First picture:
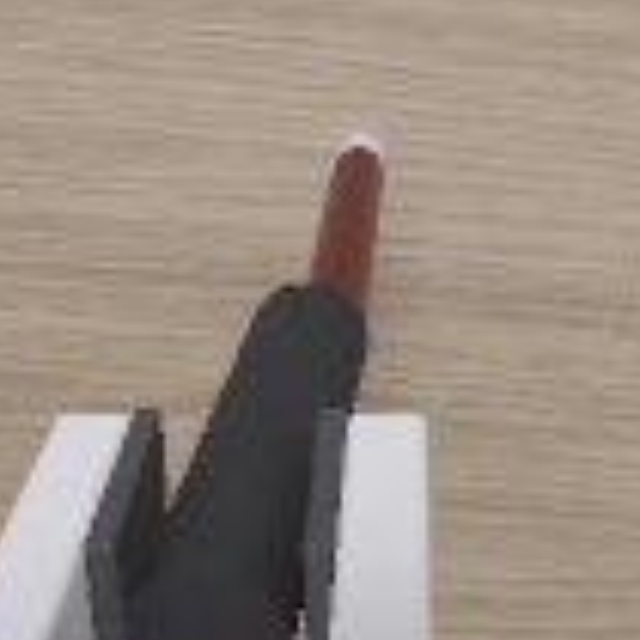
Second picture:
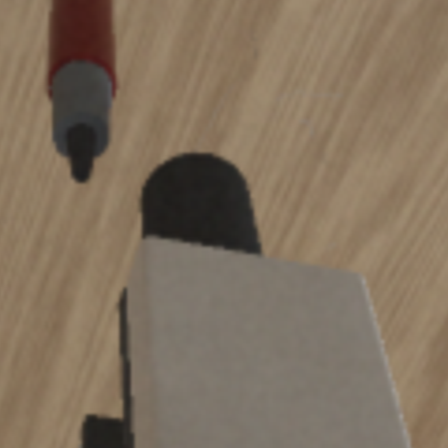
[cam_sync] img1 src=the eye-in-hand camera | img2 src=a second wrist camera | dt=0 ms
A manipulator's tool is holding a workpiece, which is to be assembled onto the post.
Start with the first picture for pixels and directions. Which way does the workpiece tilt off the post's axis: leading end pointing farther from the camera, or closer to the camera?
closer
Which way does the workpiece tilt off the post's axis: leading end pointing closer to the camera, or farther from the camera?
closer
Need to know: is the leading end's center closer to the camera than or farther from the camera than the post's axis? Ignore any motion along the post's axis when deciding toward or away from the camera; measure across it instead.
closer
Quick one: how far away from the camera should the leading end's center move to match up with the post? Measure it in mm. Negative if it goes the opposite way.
+12.7
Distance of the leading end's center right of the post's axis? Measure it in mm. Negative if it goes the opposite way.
-2.2
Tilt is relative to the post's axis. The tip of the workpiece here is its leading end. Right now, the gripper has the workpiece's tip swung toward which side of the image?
Right
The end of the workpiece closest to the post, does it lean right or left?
It leans right.
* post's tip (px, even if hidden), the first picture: (311, 447)
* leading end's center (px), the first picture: (310, 336)
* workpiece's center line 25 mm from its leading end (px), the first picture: (270, 450)
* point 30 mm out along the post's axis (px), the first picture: (286, 599)
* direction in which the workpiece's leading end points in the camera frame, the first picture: [0.08, -0.40, 0.91]
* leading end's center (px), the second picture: (195, 199)
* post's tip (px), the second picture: (81, 174)
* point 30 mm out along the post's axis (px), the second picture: (82, 350)
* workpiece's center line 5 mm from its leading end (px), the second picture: (198, 222)
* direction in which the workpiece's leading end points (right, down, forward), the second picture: [-0.04, -0.48, 0.87]
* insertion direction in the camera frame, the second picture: [-0.04, -0.54, 0.84]
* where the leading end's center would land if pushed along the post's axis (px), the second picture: (194, 196)
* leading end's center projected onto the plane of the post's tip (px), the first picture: (310, 334)
